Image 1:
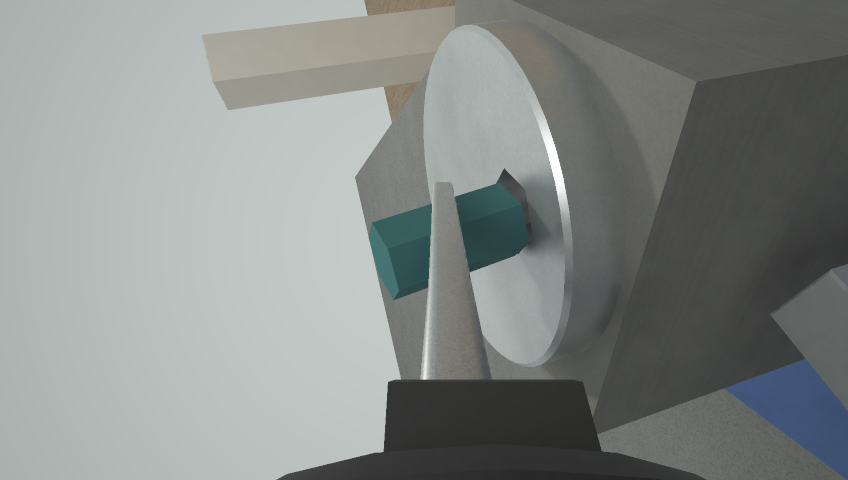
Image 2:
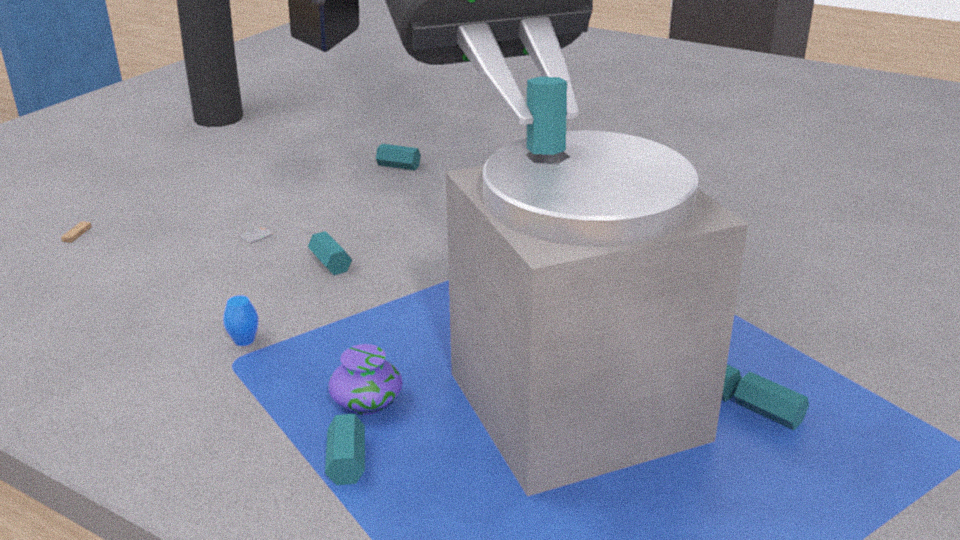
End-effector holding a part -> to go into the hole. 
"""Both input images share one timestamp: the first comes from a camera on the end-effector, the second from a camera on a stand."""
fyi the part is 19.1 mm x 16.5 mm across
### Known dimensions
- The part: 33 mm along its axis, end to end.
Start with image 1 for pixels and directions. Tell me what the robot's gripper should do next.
Tilt the part's rear end 5° up in the image and 3° away from the camera, pivoting on its leading end. Turn it 4° counterclockwise, as seen from its rear end. Shift the part 1.8 mm up in the image and 1.8 mm away from the camera. Then push it straight in.

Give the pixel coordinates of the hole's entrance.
(511, 211)

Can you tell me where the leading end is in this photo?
(507, 219)

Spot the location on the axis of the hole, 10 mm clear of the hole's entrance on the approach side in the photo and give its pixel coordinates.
(474, 220)

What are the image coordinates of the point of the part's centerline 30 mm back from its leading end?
(395, 257)

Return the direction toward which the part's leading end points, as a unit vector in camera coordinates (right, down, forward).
[0.91, -0.30, 0.29]

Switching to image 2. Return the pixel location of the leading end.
(546, 149)

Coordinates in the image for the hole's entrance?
(547, 155)

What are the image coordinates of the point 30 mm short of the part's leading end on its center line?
(546, 87)

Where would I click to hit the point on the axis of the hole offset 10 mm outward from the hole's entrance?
(548, 136)

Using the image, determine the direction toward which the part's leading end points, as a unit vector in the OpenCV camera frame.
[0.02, 0.91, 0.41]

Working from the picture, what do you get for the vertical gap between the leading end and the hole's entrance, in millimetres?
2.3 mm

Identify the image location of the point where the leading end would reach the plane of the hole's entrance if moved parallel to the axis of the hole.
(545, 153)

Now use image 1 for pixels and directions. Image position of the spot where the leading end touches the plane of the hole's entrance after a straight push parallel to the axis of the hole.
(515, 217)
